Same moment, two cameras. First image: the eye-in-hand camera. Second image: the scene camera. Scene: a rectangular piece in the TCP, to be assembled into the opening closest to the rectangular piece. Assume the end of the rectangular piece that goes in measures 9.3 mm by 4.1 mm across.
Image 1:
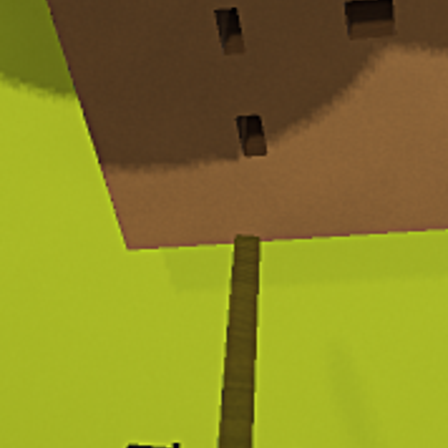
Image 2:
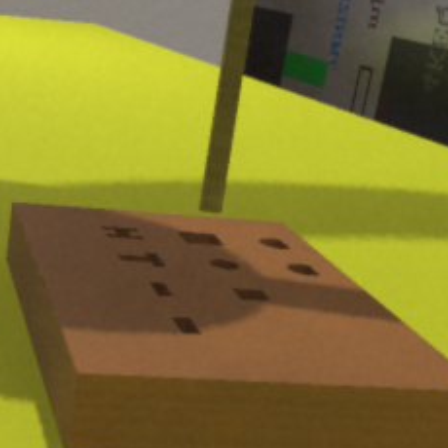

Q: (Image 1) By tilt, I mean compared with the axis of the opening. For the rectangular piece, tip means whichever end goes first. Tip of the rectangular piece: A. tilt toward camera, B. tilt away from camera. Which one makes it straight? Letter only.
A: A

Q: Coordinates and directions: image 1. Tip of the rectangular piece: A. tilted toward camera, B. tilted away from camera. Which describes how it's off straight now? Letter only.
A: B

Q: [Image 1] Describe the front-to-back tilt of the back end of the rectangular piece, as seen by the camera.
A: Leaning toward the camera

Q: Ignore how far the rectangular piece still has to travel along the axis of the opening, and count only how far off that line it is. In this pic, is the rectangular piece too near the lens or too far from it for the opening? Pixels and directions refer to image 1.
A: Too far

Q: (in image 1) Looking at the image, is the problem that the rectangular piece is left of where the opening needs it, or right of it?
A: It's right of it.

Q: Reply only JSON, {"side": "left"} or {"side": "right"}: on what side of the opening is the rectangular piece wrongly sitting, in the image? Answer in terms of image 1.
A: {"side": "right"}

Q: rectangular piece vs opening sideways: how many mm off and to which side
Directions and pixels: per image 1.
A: 0.7 mm, right

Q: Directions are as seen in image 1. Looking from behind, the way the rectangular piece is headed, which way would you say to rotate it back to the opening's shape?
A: Counterclockwise.

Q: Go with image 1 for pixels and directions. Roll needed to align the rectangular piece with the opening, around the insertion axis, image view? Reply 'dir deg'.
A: ccw 13

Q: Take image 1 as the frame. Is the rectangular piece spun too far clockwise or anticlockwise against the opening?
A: clockwise
